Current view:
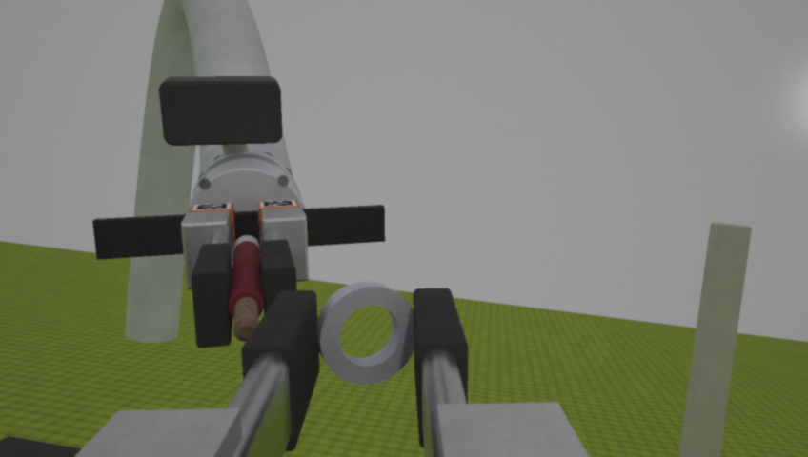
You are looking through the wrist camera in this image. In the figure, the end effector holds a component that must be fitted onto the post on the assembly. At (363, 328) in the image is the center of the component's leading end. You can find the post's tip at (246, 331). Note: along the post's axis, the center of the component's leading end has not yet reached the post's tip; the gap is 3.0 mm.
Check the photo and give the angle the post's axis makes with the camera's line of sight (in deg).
20
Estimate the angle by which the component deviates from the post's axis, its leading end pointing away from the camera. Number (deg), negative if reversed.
1
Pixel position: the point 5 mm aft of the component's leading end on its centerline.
(369, 334)
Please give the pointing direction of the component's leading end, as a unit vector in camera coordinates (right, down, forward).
[-0.33, -0.14, 0.93]
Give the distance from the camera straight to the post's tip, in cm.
15.8 cm
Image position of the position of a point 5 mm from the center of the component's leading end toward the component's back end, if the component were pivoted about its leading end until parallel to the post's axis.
(367, 335)
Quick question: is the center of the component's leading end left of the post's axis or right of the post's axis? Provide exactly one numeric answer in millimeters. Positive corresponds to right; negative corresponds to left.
28
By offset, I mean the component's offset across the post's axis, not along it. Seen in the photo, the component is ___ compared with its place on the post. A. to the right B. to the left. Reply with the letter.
A
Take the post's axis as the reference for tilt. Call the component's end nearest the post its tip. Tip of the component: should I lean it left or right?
Right.
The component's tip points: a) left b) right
a
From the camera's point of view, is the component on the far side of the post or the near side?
The far side
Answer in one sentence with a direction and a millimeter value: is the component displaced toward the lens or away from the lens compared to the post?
It is displaced 6 mm away from the lens.
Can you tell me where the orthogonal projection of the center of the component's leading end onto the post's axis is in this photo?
(246, 336)
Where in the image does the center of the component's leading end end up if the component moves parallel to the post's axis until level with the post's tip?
(361, 324)
